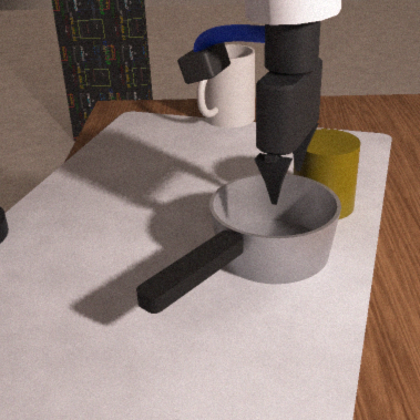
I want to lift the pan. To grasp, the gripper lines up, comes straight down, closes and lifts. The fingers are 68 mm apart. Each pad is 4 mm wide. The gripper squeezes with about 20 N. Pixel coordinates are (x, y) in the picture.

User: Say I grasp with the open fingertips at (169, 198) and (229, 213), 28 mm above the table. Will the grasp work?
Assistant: Yes.
